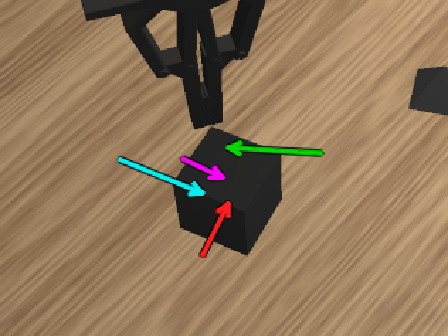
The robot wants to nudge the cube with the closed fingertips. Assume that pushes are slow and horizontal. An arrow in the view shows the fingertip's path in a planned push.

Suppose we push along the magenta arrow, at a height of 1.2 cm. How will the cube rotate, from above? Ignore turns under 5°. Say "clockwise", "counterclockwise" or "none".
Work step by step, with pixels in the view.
The push goes from [182, 158] to [222, 177].
In the view, it goes mostly right.
The center of mass is at [229, 191]. Projected to the push's height, it's at [230, 201].
The push's line passes above the center of mass.
Pushing right, above the center of mass, turns it clockwise.
Answer: clockwise
